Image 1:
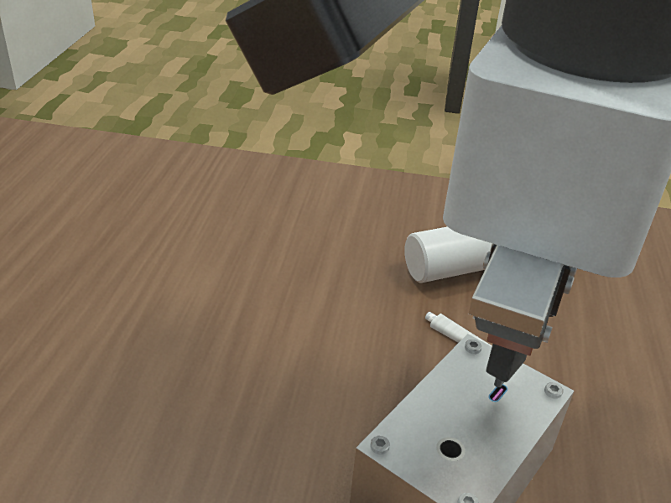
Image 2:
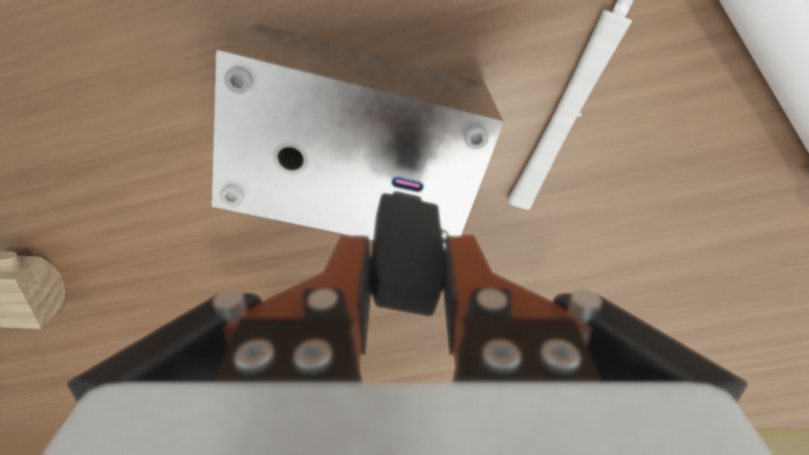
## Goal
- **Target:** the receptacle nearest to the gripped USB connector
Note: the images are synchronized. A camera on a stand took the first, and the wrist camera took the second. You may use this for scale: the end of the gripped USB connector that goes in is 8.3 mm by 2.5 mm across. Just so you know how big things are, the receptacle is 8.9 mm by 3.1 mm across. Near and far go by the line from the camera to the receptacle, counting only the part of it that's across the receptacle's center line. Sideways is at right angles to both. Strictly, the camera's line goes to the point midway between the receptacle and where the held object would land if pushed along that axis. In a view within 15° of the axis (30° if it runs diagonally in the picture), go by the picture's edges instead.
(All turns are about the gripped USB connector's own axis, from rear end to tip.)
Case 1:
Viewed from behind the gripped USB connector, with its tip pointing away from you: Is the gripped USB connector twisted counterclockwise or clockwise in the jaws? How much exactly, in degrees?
14° clockwise

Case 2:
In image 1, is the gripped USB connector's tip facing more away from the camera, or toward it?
away

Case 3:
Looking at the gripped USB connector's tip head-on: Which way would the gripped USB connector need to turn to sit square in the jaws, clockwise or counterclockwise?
clockwise
